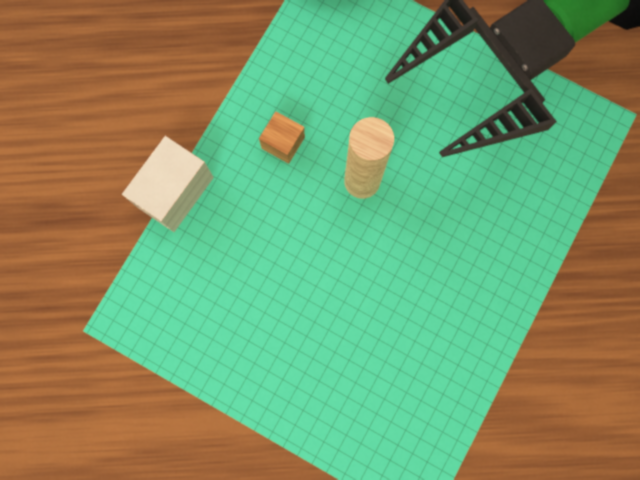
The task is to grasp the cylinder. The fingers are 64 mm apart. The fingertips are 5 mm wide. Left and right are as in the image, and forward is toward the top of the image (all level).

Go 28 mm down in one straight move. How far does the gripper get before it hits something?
All the way
